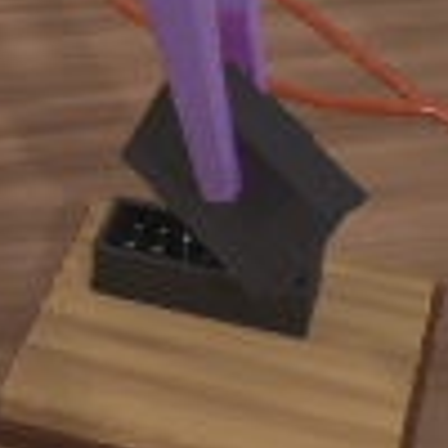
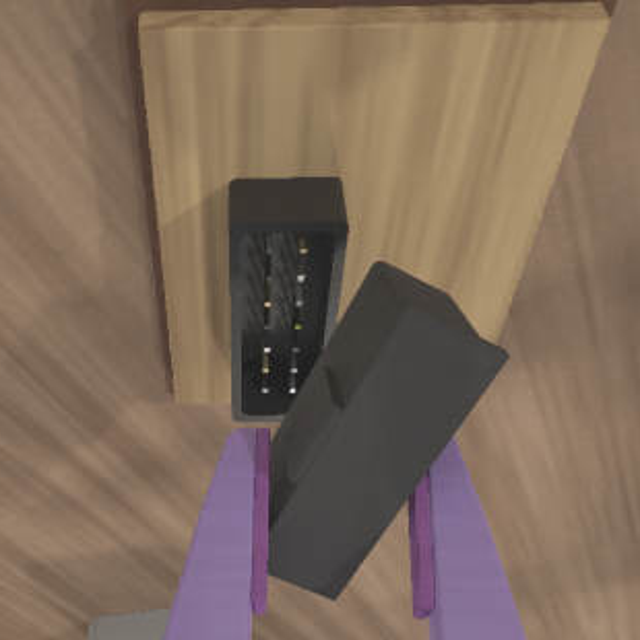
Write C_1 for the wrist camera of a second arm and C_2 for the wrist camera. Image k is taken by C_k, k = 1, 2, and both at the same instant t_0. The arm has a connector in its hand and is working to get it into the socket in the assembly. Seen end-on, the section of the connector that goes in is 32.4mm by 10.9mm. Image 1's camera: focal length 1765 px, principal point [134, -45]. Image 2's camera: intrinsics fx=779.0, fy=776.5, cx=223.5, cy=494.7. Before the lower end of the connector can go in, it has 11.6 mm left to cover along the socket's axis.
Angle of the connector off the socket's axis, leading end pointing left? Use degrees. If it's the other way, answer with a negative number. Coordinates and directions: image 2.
2

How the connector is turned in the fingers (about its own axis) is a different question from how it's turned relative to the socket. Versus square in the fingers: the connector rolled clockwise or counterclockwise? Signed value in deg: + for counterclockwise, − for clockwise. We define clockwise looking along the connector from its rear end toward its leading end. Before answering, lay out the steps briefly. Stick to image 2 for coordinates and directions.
Across its leading end, its midline runs from [308, 373] to [383, 408]
Square in the fingers, that would run from [303, 391] to [389, 390]
So it's rolled about 27° clockwise
So: -27

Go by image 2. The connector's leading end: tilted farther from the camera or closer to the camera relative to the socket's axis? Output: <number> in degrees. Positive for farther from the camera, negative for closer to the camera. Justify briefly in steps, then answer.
If it were straight, the connector would be seen about 47° from end-on
It's seen about 25° from end-on
Its rear end leans 47 - 25 = 22° closer to the camera, so its leading end points farther from the camera
So: 22

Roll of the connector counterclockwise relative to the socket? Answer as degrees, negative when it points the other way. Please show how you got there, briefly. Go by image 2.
Across its leading end, its midline runs from [308, 373] to [383, 408]
Matched to the socket, that would run from [303, 391] to [389, 390]
So it's rolled about 26° clockwise
So: -26
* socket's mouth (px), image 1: [209, 243]
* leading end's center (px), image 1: [208, 217]
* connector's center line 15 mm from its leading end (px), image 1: [251, 151]
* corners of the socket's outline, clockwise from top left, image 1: [122, 201], [316, 243], [302, 288], [101, 244]
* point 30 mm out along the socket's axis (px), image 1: [222, 91]
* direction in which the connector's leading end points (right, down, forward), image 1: [-0.41, 0.74, 0.54]
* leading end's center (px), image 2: [346, 391]
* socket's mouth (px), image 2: [282, 335]
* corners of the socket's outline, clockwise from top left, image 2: [240, 232], [336, 231], [315, 414], [241, 415]
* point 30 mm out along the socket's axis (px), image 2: [293, 514]
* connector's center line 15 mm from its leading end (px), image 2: [361, 446]
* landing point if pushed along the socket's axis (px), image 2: [338, 329]
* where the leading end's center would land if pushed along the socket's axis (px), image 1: [203, 274]
